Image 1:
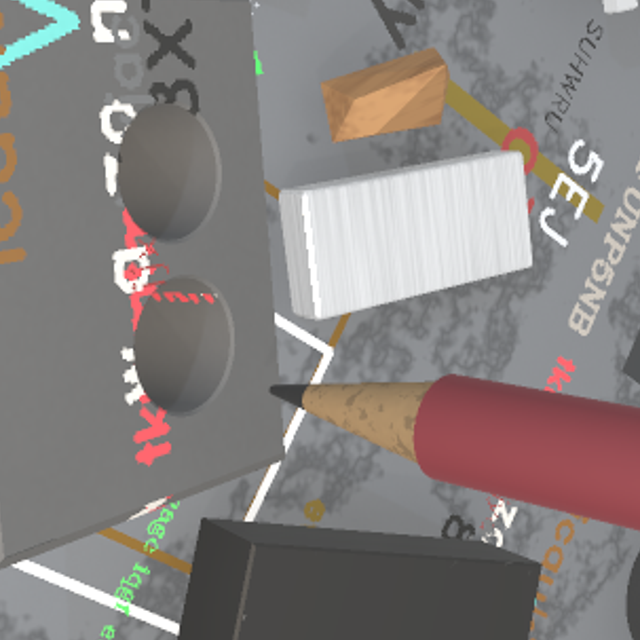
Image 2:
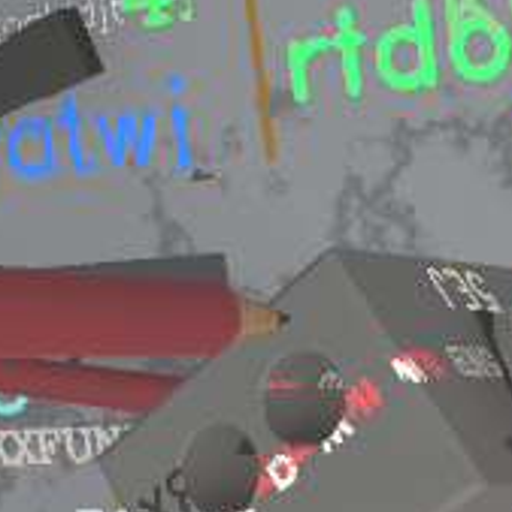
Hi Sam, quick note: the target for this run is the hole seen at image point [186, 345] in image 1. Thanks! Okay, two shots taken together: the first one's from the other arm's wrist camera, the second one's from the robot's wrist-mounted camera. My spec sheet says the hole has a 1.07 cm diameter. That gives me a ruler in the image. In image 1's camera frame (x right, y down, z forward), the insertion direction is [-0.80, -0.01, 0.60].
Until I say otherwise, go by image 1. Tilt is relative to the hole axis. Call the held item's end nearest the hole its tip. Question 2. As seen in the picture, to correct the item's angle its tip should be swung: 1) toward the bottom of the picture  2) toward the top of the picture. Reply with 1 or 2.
1

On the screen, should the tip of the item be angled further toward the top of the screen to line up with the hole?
No

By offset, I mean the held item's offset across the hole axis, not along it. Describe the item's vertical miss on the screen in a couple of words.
Too far down

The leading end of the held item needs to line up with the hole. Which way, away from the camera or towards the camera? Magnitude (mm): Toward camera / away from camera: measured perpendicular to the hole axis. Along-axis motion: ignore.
Towards, 8 mm

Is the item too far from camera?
Yes

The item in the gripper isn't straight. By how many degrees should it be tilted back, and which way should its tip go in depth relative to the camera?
3°, tip toward the camera
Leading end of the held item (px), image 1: [272, 389]
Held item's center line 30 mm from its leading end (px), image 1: [585, 456]
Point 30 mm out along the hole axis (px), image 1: [516, 370]
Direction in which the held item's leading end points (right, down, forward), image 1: [-0.75, -0.09, 0.65]
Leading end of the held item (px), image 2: [287, 318]
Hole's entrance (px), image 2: [301, 399]
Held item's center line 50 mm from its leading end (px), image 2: [26, 312]
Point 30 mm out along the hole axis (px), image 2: [137, 400]
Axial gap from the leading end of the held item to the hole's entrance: 2 mm
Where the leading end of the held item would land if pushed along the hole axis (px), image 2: [298, 319]
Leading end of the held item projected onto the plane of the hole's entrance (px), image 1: [253, 387]
